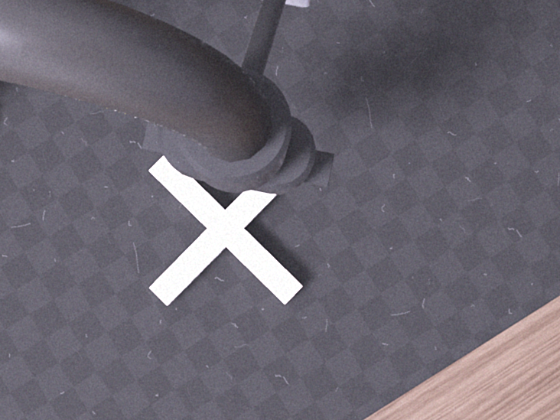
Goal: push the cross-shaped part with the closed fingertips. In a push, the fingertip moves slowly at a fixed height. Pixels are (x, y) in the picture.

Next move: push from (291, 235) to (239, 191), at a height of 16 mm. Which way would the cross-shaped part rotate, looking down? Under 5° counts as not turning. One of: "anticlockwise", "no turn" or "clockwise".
anticlockwise
